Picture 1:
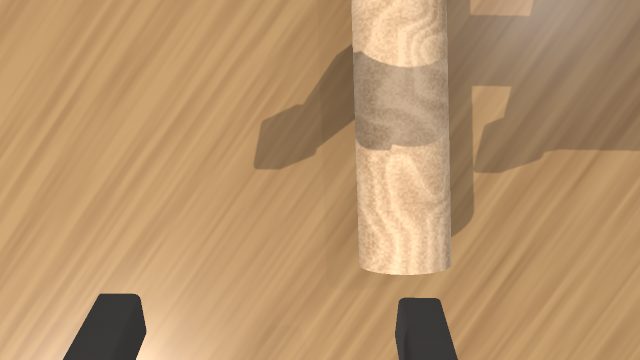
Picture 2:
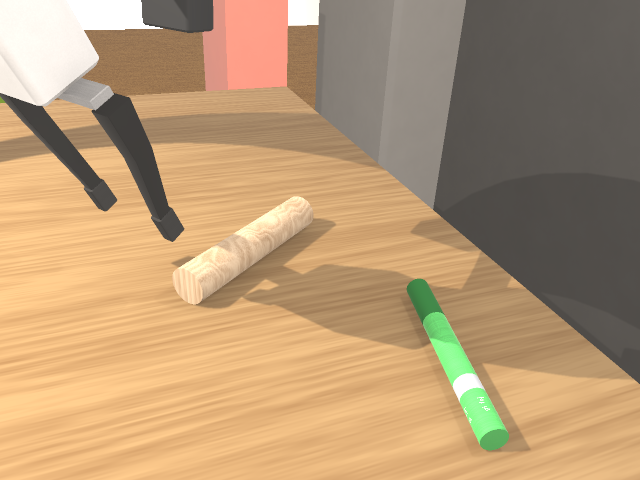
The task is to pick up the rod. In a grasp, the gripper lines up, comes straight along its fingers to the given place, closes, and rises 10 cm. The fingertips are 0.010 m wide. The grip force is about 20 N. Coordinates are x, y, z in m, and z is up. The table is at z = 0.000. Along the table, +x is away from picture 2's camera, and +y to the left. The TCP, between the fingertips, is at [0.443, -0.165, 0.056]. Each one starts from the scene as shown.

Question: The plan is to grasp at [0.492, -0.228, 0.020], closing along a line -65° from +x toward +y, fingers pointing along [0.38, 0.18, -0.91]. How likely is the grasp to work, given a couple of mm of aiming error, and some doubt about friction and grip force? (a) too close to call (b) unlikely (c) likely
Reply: b

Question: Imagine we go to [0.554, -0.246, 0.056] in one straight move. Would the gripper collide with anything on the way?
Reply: No

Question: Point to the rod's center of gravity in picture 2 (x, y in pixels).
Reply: [250, 244]

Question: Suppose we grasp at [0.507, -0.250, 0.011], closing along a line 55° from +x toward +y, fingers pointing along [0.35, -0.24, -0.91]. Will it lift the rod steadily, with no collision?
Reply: Yes

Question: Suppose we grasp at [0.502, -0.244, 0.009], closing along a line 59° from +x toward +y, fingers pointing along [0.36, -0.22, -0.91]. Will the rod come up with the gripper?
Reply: Yes.

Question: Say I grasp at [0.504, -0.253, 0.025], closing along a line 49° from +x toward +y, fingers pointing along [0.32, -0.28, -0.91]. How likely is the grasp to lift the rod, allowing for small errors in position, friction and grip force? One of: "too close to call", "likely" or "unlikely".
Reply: unlikely

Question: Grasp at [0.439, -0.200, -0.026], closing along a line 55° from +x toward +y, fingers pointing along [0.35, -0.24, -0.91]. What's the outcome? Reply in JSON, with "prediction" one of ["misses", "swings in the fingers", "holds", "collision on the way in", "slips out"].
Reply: {"prediction": "collision on the way in"}

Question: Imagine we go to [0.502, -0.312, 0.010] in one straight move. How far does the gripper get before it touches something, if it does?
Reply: About 0.103 m

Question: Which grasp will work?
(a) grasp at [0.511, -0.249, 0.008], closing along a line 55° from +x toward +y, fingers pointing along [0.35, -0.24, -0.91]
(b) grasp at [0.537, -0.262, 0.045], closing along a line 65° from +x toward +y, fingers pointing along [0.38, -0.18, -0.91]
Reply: (a)

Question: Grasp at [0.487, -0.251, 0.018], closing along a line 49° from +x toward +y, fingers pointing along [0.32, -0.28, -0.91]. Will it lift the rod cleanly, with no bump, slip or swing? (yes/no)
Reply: yes

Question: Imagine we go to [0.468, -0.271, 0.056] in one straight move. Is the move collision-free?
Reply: Yes

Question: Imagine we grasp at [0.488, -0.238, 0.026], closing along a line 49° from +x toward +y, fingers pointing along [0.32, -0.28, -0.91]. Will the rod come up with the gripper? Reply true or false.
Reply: false

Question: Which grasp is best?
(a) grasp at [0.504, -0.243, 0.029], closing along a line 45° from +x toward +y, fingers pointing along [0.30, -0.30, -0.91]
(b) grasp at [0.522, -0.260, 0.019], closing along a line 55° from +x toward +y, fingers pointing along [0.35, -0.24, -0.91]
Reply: (b)

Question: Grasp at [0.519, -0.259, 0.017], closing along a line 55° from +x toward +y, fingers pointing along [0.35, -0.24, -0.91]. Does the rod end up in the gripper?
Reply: Yes
